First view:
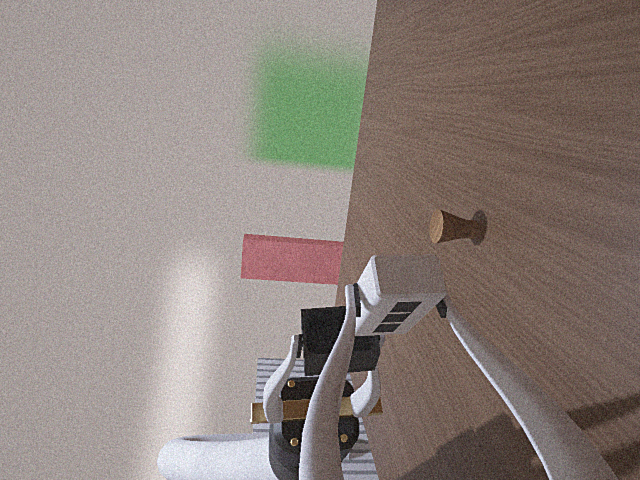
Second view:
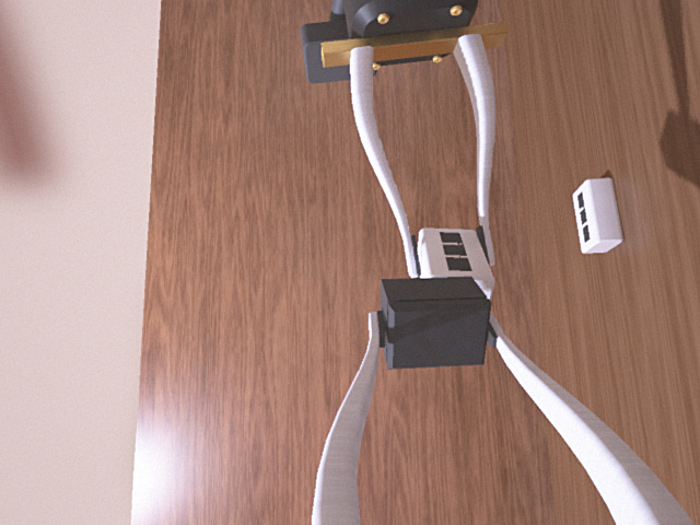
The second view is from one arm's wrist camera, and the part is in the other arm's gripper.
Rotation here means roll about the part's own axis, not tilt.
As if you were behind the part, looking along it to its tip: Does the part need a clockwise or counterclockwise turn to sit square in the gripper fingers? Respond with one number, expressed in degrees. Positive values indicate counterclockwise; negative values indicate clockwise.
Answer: -6
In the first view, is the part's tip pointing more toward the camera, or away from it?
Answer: Away
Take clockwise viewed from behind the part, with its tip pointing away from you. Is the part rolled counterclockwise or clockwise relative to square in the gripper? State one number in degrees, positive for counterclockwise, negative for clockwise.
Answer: +6
